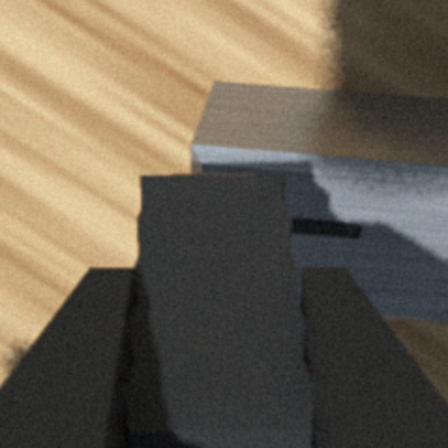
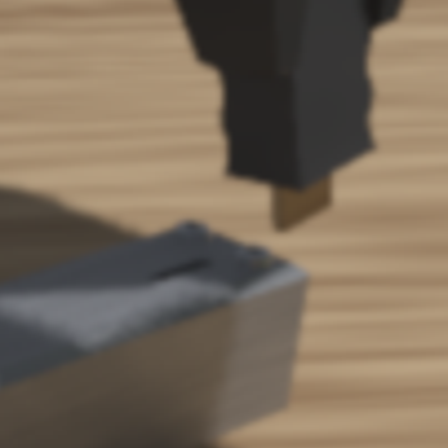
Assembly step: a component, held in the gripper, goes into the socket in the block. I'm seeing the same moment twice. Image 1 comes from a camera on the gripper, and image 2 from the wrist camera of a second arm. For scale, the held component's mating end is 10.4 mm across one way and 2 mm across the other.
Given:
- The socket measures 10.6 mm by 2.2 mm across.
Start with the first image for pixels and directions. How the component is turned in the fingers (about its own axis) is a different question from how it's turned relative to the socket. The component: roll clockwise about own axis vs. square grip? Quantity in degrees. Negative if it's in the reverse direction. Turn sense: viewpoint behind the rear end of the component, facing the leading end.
0

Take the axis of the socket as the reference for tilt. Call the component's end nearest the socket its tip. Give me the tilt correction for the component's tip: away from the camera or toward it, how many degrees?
Away from the camera, 6°

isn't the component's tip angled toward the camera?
yes

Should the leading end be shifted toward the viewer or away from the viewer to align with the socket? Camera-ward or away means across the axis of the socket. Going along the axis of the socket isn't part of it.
Away

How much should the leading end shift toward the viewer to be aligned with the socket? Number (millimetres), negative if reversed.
-7

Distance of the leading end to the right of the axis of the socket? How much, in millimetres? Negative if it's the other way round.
-13

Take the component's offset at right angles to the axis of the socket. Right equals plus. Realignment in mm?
13 mm

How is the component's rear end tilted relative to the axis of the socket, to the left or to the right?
Right

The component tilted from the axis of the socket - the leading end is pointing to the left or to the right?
Left

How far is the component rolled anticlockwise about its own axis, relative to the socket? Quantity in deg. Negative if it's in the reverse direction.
1

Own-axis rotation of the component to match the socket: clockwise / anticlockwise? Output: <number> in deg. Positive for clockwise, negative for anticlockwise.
1

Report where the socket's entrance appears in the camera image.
(316, 227)

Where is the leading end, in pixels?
(211, 180)

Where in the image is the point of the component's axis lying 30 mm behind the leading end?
(217, 372)

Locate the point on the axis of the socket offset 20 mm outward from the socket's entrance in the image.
(306, 322)

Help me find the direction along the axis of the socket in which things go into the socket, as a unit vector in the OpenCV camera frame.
[0.13, -0.31, 0.94]

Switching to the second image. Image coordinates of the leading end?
(302, 218)

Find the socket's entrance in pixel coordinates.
(181, 270)

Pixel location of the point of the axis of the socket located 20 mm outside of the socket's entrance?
(199, 127)

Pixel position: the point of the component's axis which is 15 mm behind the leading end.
(296, 110)

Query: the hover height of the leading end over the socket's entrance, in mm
8 mm

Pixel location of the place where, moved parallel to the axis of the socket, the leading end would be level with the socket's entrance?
(294, 270)

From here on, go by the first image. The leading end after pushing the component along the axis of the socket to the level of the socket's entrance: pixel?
(220, 151)

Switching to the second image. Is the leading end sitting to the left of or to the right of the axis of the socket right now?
Right
